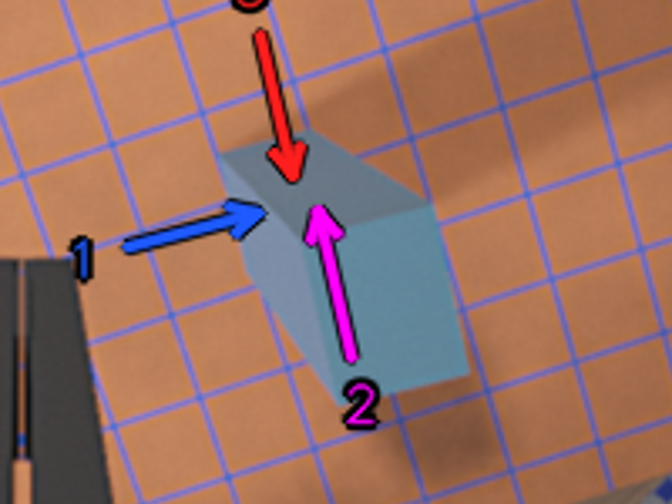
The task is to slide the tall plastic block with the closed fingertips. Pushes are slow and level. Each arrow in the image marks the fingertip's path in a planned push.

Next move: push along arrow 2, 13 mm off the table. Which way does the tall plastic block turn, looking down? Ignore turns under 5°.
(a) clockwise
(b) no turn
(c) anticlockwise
c

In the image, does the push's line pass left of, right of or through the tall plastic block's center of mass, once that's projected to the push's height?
Right of it

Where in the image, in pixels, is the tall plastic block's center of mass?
[322, 245]
